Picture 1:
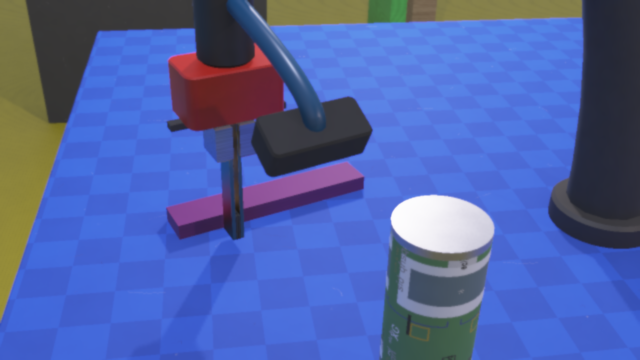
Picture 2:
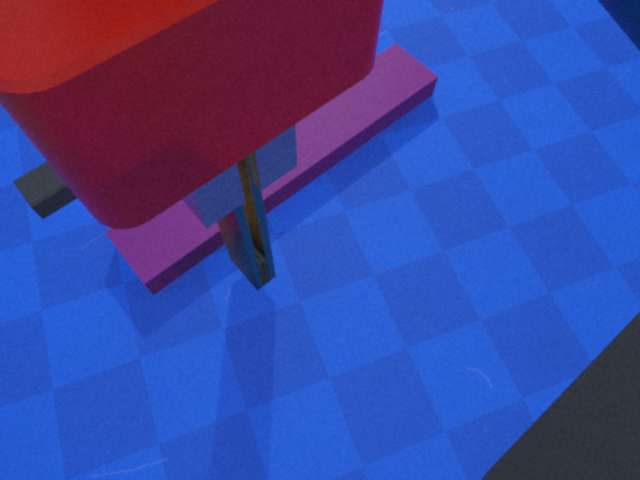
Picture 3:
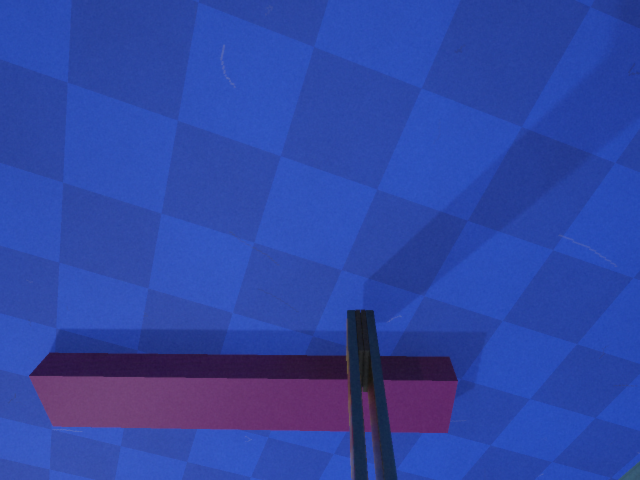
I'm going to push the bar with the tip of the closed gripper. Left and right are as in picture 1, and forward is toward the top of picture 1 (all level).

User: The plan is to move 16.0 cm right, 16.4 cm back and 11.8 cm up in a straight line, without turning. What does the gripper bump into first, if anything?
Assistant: The can
